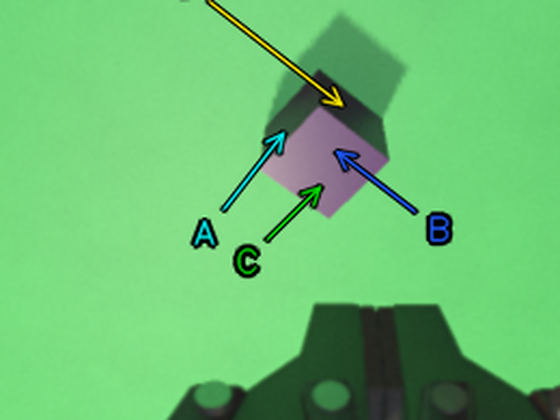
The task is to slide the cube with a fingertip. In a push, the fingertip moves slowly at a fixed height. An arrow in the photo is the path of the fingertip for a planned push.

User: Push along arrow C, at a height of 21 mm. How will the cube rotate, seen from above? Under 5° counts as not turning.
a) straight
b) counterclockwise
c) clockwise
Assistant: b
